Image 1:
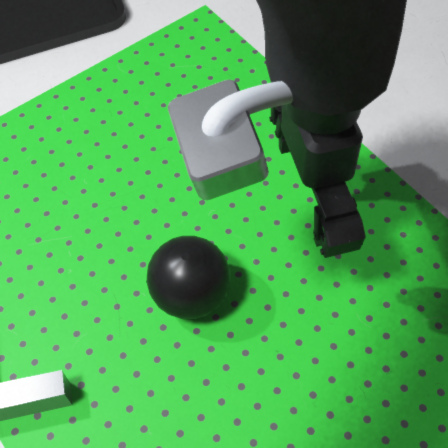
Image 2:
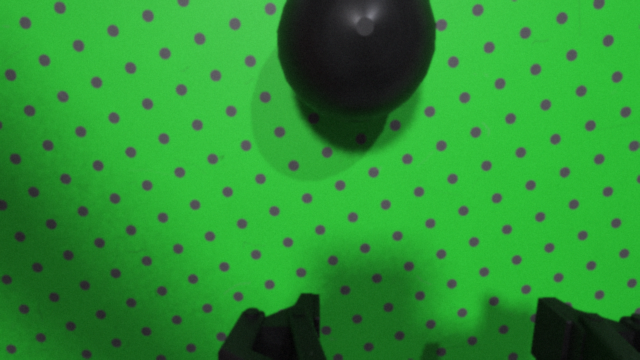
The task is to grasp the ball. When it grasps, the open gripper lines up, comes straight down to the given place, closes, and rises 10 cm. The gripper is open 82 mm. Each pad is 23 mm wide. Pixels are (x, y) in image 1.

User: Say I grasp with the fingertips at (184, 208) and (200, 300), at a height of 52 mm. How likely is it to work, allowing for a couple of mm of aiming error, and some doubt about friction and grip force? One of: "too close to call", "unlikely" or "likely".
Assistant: too close to call
